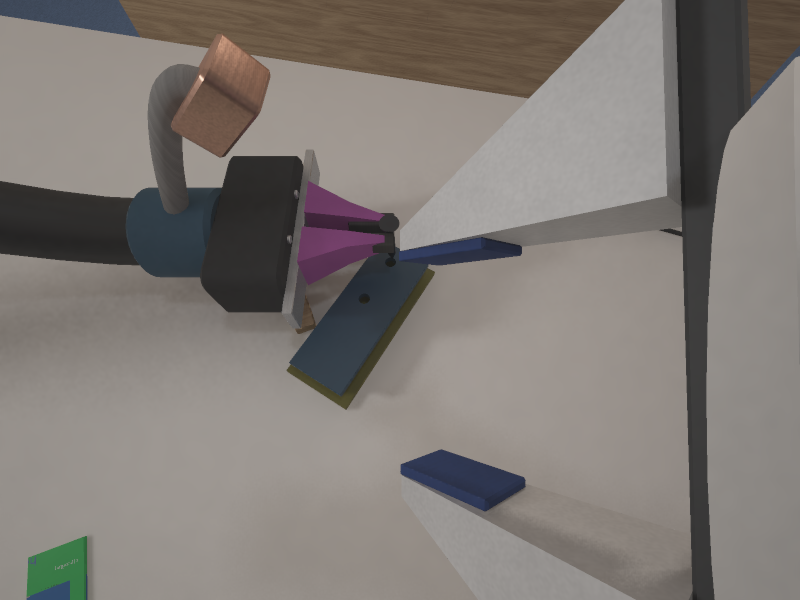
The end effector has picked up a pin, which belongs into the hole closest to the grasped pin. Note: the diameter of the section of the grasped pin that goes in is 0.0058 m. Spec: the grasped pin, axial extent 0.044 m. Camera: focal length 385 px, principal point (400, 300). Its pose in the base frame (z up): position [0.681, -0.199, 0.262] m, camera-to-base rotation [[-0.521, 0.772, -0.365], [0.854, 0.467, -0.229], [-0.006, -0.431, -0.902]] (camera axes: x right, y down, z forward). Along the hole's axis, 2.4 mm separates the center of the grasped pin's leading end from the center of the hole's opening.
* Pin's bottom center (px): (392, 258)
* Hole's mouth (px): (390, 262)
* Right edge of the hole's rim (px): (395, 261)
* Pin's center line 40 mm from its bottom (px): (389, 226)
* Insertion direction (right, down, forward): [0.01, 0.43, 0.90]
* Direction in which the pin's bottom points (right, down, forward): [0.03, 0.40, 0.92]
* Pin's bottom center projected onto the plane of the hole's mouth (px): (392, 260)
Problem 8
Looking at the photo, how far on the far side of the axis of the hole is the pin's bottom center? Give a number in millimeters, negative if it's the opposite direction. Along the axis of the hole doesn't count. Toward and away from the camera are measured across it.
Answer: 1.7
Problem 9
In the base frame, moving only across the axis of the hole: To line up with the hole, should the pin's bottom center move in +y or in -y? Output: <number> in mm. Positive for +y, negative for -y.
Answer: -0.2
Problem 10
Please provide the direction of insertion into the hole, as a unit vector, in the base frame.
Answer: [0.00, 0.00, -1.00]
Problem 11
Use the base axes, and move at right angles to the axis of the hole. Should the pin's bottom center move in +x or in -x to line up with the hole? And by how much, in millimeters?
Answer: +x, 2.2 mm
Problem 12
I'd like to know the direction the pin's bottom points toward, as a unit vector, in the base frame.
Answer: [-0.04, 0.00, -1.00]
